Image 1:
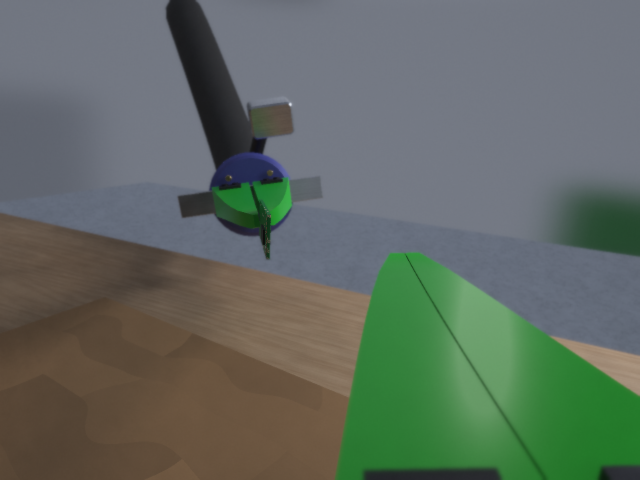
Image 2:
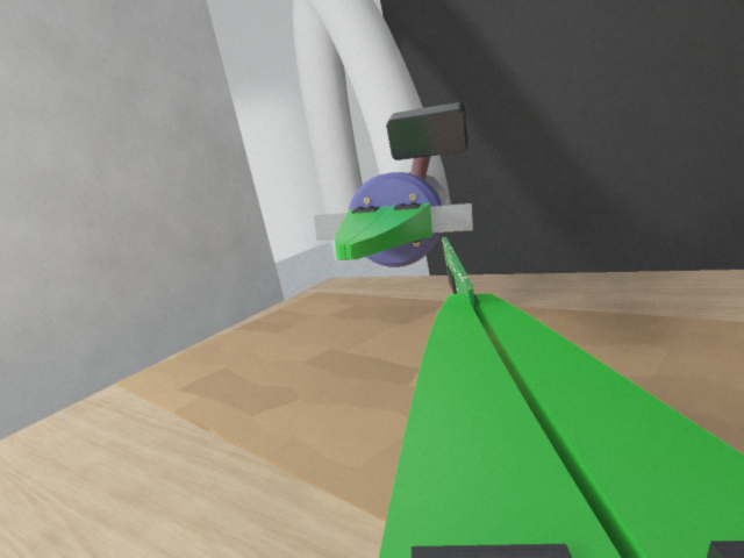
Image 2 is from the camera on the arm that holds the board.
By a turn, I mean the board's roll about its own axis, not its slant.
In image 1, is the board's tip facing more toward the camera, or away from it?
Toward
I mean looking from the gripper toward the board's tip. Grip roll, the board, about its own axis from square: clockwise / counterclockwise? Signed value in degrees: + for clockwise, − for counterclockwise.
-10
